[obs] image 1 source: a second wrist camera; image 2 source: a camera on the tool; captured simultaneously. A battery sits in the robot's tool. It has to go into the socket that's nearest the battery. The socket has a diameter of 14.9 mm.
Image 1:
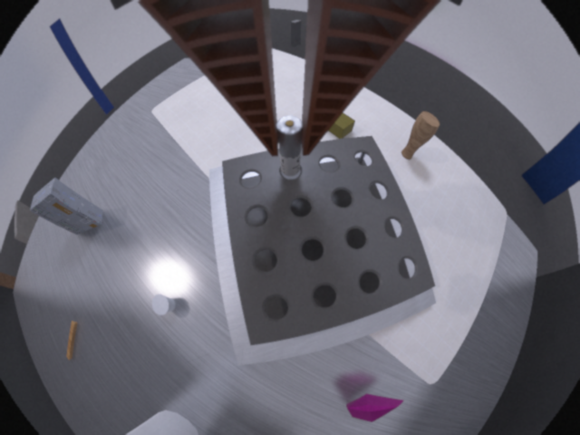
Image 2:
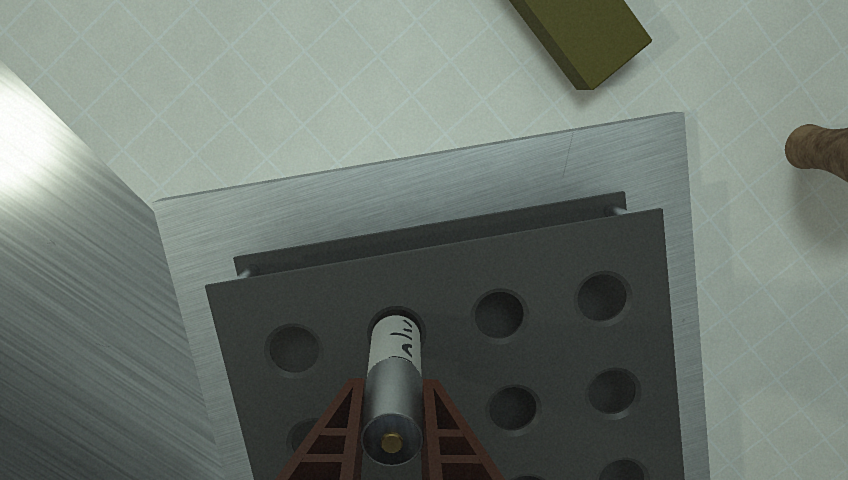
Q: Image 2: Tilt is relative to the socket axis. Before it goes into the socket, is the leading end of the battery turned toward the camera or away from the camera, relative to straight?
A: toward
